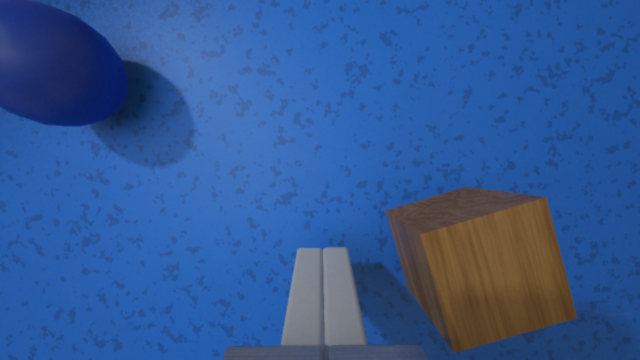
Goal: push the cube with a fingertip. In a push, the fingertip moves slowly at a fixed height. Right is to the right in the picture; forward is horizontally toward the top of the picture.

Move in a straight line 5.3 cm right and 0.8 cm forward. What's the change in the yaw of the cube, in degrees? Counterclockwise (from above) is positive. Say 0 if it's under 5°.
-17

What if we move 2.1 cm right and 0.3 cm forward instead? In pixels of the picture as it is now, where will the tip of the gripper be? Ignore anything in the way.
(372, 255)
